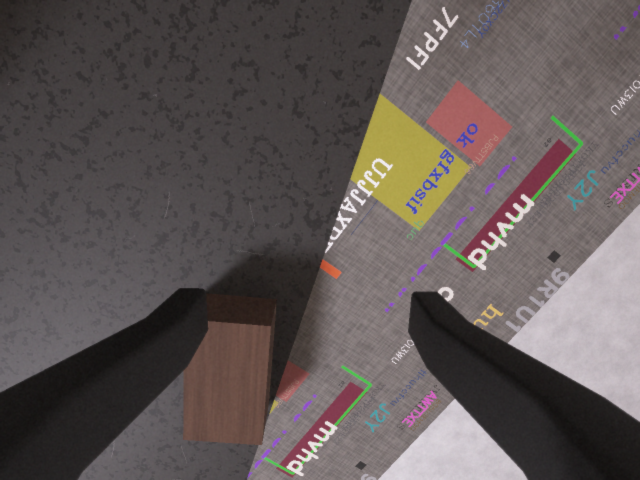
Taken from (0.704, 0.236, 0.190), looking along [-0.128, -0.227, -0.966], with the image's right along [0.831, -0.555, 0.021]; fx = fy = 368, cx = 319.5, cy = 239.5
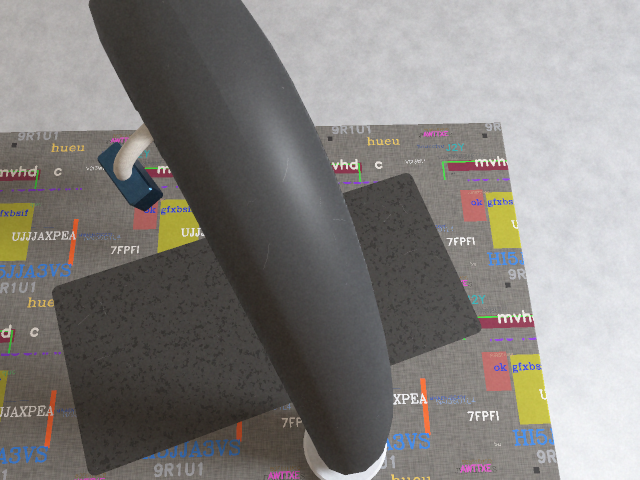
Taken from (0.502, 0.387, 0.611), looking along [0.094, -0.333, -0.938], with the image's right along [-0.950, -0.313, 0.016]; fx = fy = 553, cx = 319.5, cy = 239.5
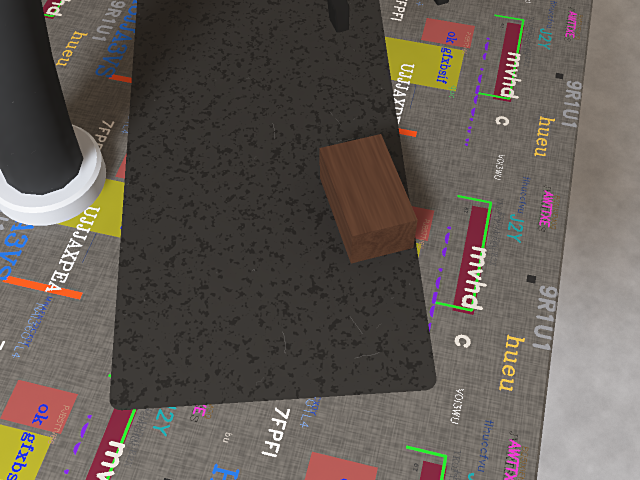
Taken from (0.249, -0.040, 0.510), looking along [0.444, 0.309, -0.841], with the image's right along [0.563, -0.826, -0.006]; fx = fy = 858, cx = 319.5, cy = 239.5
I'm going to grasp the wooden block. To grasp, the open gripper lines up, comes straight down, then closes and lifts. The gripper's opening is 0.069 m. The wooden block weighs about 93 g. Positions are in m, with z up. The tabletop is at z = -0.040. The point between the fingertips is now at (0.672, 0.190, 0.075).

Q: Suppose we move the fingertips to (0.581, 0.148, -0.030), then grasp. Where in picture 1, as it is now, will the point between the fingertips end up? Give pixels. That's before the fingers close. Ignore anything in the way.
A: (232, 358)

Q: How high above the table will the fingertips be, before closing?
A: 0.010 m

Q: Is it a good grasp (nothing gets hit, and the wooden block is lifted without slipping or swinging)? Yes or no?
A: Yes

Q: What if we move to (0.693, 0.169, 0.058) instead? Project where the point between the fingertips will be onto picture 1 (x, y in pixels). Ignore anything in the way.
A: (382, 303)

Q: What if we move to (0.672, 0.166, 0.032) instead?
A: (338, 309)

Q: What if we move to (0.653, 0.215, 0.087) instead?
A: (207, 298)

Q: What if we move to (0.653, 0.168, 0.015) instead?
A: (303, 309)

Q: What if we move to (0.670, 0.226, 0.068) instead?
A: (243, 226)

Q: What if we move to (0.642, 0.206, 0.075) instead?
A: (207, 321)

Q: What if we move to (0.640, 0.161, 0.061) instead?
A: (283, 390)
